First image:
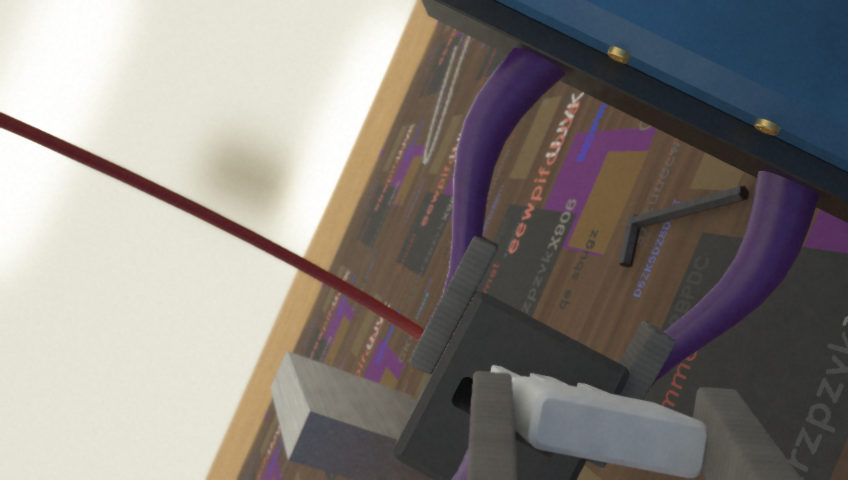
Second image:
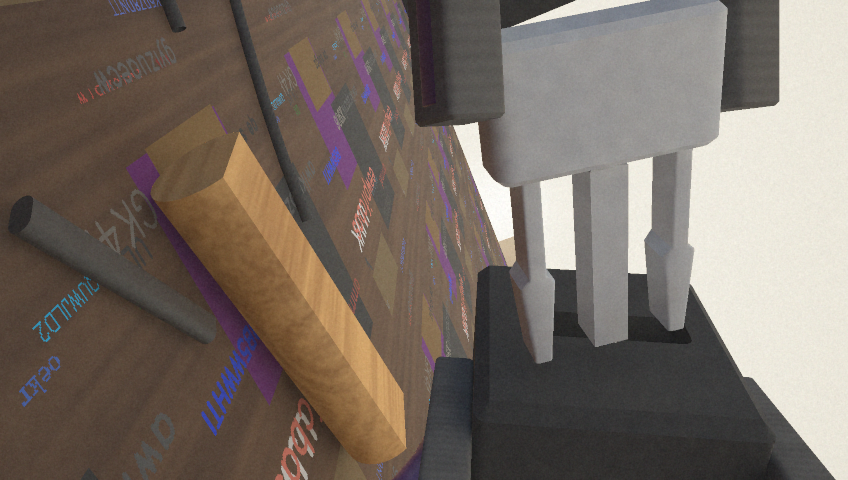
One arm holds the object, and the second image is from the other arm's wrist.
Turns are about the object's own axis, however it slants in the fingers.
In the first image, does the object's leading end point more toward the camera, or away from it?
Away
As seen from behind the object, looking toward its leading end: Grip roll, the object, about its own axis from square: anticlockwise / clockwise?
Clockwise
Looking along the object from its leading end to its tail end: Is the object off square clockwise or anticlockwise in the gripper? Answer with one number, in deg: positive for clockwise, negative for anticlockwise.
-9
